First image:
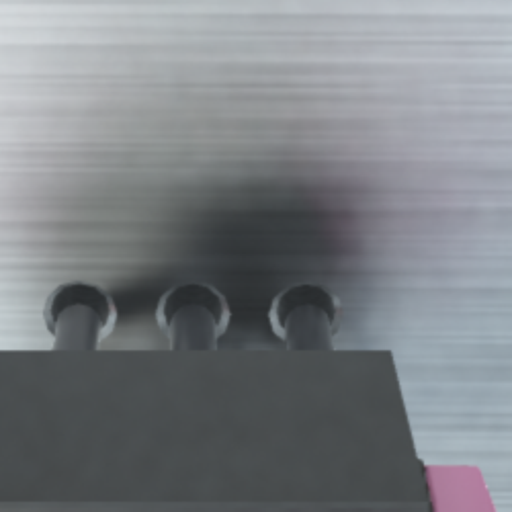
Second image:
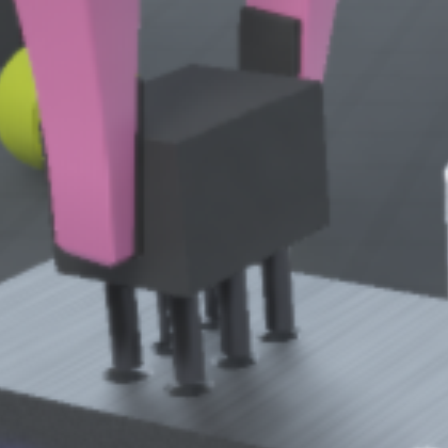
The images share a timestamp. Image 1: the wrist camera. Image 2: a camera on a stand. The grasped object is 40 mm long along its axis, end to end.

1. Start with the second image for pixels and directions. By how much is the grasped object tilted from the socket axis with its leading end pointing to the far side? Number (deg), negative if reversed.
0

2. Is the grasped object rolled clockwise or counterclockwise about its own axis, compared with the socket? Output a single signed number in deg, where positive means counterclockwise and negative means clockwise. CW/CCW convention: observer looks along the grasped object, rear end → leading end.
0
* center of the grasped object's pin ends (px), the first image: (193, 375)
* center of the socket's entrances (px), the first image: (192, 365)
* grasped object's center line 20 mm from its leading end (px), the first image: (193, 490)
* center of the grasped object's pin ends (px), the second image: (205, 345)
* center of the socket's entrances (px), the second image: (204, 353)
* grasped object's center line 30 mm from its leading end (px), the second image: (189, 162)
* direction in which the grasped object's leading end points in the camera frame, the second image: [0.02, 0.91, 0.42]
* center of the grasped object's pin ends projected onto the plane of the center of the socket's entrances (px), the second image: (206, 353)
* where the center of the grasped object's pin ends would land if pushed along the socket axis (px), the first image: (193, 368)
